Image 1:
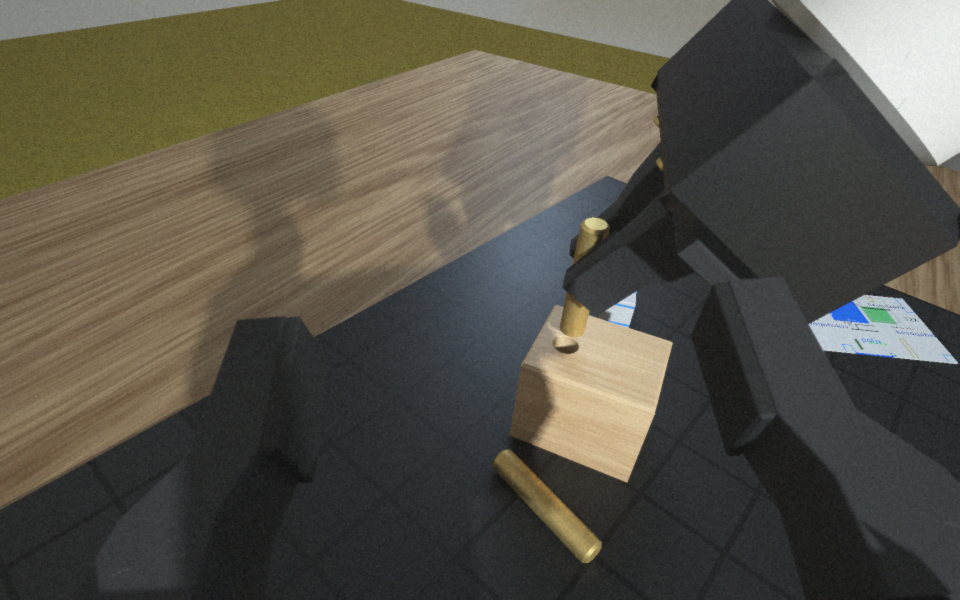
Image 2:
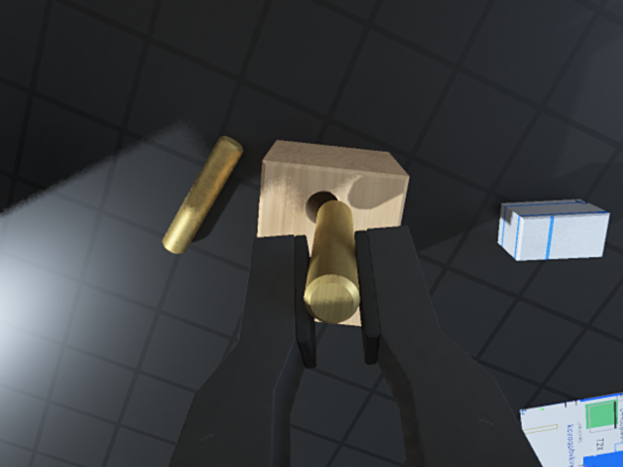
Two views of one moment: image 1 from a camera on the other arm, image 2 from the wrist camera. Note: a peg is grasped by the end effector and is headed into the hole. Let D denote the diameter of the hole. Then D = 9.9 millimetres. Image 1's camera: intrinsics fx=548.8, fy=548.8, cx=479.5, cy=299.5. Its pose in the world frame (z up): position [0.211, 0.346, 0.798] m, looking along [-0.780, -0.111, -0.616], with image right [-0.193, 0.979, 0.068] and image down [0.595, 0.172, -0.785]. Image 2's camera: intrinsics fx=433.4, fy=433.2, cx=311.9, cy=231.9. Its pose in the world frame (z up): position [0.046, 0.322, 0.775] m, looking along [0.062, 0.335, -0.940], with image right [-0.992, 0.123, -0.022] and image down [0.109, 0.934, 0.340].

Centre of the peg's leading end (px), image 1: [571, 330]
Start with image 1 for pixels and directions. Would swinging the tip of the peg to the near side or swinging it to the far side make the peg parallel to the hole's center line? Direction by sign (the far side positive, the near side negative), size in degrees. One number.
-2
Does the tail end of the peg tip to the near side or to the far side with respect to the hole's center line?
Near side
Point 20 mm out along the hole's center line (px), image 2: [323, 231]
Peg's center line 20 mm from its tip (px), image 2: [333, 242]
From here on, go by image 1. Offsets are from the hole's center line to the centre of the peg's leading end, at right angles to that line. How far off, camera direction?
3 mm too far from the camera.
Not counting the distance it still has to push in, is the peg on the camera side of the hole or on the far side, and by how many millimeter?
On the far side, 3 mm.
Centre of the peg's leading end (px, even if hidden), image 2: [334, 216]
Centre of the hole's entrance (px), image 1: [565, 344]
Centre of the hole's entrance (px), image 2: [323, 208]
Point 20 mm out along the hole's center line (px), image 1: [574, 304]
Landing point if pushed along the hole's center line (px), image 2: [334, 210]
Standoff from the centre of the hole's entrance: 5 mm
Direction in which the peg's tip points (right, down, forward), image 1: [-0.06, 0.76, 0.65]
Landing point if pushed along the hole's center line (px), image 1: [569, 339]
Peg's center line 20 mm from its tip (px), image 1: [580, 290]
